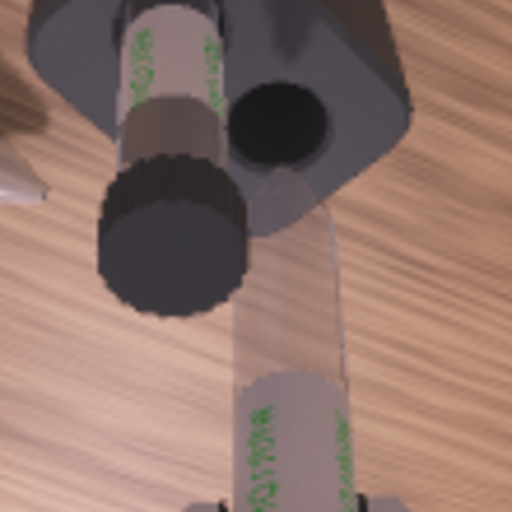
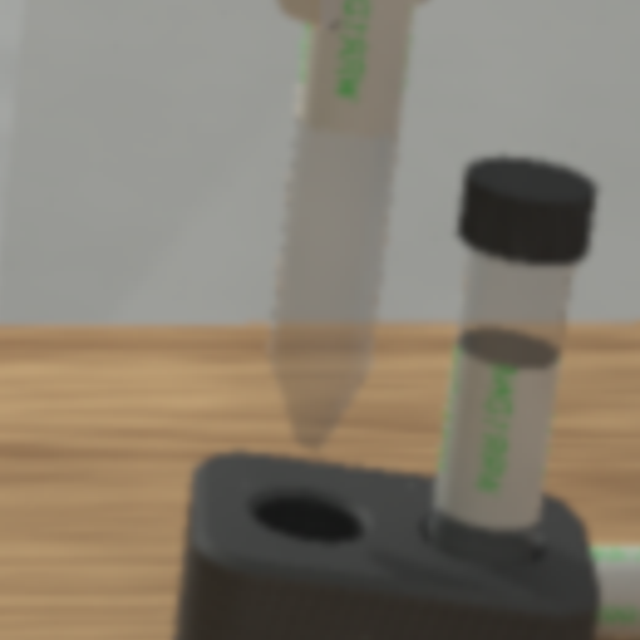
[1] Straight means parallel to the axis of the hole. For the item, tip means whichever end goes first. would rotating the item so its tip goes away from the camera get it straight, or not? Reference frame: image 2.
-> yes
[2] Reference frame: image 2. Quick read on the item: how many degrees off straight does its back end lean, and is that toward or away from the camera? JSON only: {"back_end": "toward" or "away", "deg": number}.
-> {"back_end": "away", "deg": 3}
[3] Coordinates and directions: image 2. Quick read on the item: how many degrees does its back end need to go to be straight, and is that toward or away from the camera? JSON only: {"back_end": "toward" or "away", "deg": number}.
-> {"back_end": "toward", "deg": 3}
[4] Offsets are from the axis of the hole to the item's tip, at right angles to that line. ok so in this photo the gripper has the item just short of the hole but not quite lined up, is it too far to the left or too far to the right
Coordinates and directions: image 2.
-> too far to the left
